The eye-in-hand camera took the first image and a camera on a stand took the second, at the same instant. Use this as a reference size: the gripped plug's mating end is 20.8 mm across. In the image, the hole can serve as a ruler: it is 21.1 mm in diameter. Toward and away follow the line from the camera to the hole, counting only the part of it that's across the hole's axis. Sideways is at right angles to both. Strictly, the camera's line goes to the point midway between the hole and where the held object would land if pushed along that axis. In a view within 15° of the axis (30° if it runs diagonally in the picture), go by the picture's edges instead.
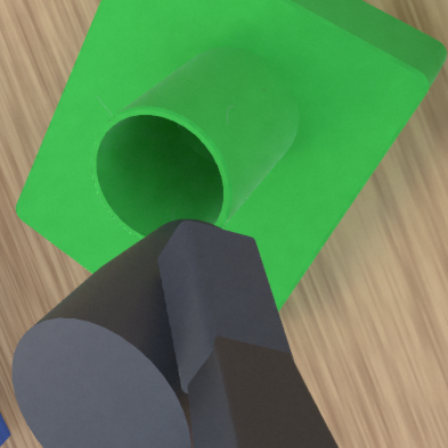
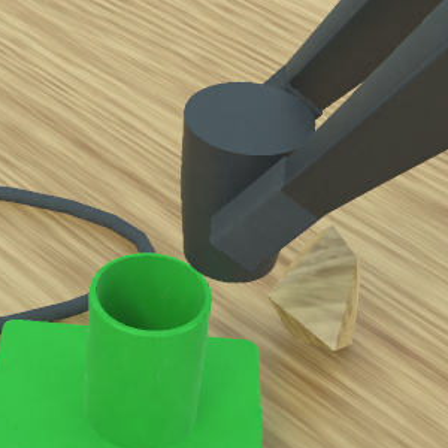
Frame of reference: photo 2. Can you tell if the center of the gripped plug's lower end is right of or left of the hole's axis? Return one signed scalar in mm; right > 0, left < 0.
13.8

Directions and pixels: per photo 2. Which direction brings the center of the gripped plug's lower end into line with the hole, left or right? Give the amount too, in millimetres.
Left, 13.8 mm
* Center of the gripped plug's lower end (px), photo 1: (201, 277)
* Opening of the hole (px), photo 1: (157, 179)
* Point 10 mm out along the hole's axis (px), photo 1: (127, 207)
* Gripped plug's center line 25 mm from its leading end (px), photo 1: (116, 384)
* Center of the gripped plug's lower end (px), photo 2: (230, 251)
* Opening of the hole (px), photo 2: (150, 291)
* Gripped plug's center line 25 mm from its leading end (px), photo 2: (246, 140)
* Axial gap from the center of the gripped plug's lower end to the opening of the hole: 12.3 mm
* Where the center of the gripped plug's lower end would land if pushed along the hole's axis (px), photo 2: (222, 300)
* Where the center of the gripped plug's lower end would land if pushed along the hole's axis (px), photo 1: (234, 236)

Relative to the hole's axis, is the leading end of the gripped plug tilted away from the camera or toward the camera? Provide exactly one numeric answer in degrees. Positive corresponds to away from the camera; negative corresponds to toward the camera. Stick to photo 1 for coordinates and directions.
0
